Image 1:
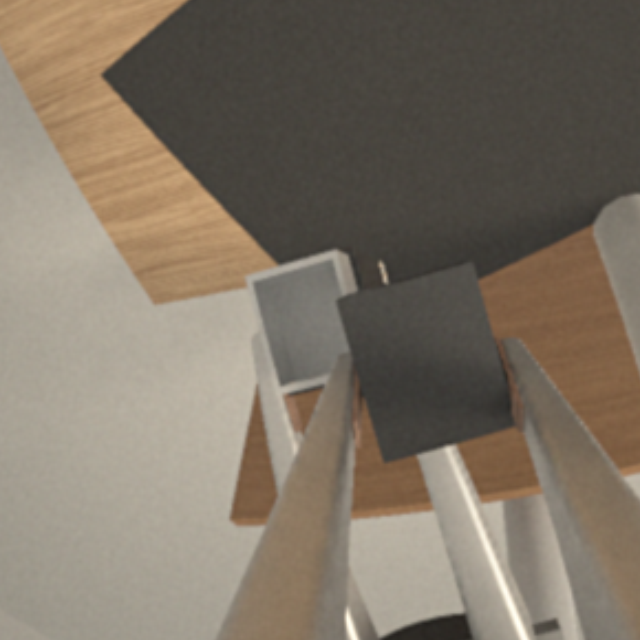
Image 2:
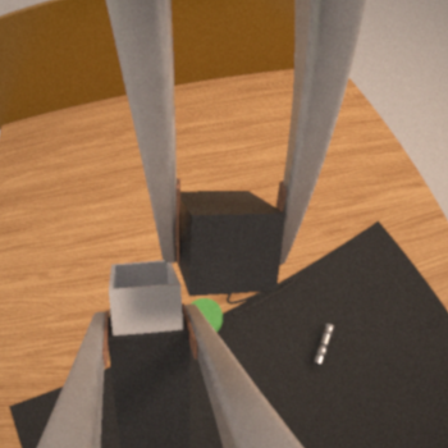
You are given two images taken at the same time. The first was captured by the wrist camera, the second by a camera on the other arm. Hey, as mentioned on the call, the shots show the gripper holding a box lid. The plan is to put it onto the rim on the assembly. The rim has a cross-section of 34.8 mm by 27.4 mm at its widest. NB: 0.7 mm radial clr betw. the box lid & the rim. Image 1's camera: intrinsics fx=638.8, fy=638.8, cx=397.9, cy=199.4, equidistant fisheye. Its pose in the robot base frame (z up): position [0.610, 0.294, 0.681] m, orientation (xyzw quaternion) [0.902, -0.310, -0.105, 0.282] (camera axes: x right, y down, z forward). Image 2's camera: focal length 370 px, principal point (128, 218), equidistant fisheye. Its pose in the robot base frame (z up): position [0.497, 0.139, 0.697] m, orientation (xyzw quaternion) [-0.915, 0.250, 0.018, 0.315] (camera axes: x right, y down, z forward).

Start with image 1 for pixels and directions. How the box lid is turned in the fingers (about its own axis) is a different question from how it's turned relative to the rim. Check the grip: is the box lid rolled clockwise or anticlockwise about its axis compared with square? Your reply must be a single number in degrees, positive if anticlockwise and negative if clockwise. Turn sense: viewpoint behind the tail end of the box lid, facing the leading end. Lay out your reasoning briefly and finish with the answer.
Across its leading end, its midline runs from (367, 364) to (481, 331)
Square in the fingers, that would run from (365, 353) to (483, 342)
So it's rolled about 11° anticlockwise
Answer: 11

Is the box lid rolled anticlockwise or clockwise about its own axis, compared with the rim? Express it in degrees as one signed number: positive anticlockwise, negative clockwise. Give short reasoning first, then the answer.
Across its leading end, its midline runs from (367, 364) to (481, 331)
Matched to the rim, that would run from (367, 364) to (481, 331)
So it's rolled about 0°
Answer: 0

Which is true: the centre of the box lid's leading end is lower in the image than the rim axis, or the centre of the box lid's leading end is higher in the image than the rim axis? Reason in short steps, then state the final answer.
Leading end at (424, 348), rim at (305, 323)
Gap along the axis ≈ 2.8 mm
Pushed straight on, it lands at (424, 347)
Its miss has a component of 23.1 px toward the bottom of the picture
Scale that way ≈ 3.66 px/mm
Offset = 23.1 / 3.66 = 6.3 mm
Answer: lower

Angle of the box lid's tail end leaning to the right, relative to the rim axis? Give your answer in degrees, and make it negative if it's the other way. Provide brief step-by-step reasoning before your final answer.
Leading end at (424, 348)
20 mm back along its center line: (426, 359)
If it were straight, that would be at (419, 353)
The difference has a component of 6.9 px to the right
At about 4.28 px/mm, that's 6.9 / 4.28 = 1.6 mm
Its tail end leans asin(1.6 / 20) = 5° that way, so its leading end points to the left
Answer: 5

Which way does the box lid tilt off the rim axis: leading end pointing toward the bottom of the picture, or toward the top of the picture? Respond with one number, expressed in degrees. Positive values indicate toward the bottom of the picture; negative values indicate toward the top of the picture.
-4

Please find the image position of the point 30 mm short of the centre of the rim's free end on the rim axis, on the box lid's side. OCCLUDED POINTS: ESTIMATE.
(275, 326)

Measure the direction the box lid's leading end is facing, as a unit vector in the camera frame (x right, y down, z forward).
[0.01, 0.10, 1.00]

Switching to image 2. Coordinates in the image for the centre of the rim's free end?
(142, 273)

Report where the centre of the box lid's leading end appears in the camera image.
(220, 271)

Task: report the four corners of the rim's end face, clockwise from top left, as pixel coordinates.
(111, 264), (169, 259), (180, 284), (108, 291)

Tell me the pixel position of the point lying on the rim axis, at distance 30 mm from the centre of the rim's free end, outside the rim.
(137, 203)

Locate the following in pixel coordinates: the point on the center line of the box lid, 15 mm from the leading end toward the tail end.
(222, 234)

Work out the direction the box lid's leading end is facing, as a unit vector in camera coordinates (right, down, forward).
[0.02, 0.97, 0.26]

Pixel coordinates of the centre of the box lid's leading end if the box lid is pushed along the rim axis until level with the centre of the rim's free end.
(220, 278)

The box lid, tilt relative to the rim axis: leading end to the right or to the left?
left

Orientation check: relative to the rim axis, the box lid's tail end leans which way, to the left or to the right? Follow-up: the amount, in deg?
4 degrees right
